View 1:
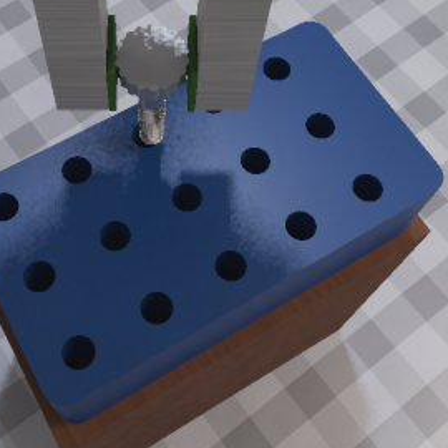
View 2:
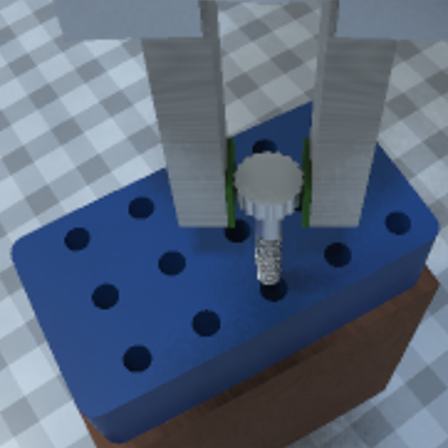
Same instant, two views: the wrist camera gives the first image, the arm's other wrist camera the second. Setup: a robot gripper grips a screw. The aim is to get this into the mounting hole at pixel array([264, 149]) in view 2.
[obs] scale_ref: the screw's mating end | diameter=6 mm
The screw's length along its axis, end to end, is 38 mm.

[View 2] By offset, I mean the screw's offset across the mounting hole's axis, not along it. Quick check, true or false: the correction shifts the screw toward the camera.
False
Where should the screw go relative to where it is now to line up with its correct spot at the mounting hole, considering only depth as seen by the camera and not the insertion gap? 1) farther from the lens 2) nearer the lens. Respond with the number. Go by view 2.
1
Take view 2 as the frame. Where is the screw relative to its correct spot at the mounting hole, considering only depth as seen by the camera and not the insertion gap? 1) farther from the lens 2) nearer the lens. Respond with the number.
2
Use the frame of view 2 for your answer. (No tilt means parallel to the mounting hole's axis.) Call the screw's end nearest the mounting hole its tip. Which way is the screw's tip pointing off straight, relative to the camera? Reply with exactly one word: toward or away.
toward
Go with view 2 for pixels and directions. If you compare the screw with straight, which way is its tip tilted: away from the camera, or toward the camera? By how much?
Toward the camera, 5.0 degrees
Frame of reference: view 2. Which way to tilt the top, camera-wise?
Toward the camera.
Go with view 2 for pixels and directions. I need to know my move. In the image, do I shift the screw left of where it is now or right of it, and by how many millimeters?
Left of it, 1.0 mm
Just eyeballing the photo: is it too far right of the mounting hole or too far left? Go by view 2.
It's too far right.
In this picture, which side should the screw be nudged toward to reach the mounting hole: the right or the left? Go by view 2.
It should be nudged toward the left.
